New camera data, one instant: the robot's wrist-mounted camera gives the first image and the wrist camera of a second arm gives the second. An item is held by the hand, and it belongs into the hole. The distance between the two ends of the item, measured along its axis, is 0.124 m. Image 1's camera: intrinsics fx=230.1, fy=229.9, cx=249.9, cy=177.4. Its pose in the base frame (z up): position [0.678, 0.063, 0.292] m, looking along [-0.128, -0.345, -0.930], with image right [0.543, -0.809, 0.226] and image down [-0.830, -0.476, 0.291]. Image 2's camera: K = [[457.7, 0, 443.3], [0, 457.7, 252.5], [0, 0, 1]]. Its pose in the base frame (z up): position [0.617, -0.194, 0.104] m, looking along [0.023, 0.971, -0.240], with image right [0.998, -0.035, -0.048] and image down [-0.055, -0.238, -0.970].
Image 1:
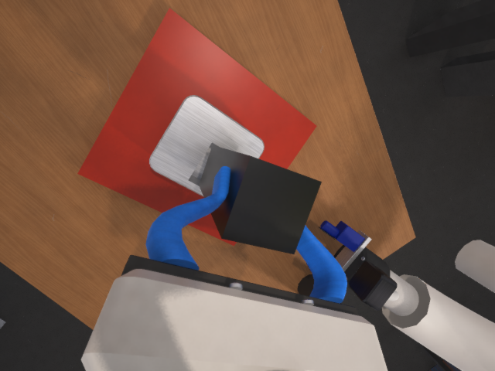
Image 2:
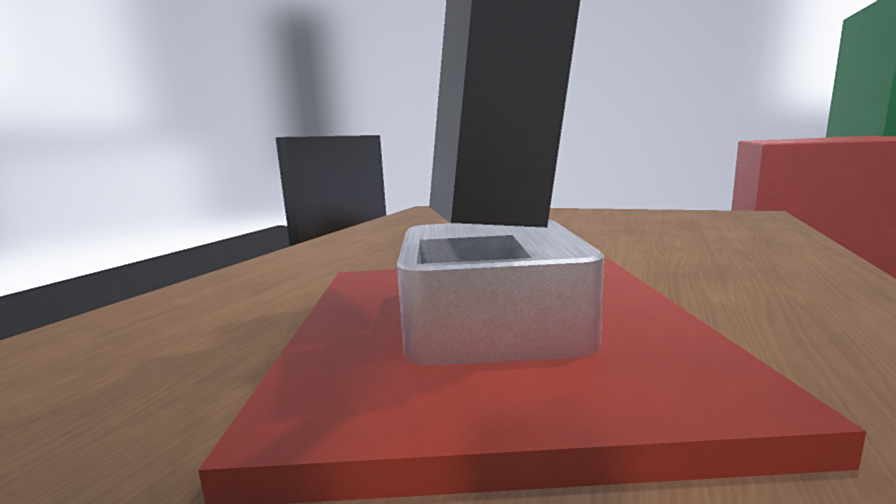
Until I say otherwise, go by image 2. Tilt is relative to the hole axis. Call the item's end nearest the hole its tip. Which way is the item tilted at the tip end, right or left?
Left
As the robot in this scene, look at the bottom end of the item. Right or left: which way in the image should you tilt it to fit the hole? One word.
right
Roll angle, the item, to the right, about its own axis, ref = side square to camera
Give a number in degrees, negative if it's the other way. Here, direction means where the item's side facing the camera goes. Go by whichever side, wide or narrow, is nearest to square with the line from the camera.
19.5
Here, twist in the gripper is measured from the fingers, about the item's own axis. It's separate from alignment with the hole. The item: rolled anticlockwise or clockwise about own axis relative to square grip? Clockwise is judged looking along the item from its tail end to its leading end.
anticlockwise
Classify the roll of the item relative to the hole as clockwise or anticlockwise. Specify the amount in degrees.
12.2 degrees anticlockwise
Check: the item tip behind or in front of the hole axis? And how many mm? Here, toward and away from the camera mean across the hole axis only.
1 mm in front
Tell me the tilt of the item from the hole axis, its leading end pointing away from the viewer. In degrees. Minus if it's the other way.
-0.8
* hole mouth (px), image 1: x=219, y=172
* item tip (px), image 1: x=225, y=171
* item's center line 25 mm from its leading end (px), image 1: x=230, y=175
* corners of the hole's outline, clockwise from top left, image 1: x=212, y=142, x=249, y=165, x=225, y=200, x=188, y=180
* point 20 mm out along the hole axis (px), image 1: x=221, y=178
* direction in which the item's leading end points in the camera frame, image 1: [-0.30, -0.17, 0.94]
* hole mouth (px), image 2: x=469, y=247
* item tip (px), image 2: x=484, y=216
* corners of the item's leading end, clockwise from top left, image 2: x=429, y=206, x=510, y=211, x=547, y=227, x=450, y=223
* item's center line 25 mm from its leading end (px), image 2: x=490, y=159
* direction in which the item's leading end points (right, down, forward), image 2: [-0.09, 0.97, 0.23]
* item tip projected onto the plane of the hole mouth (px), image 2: x=484, y=247
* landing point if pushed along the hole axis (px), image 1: x=223, y=168
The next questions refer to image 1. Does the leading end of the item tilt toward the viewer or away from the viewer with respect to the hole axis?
away
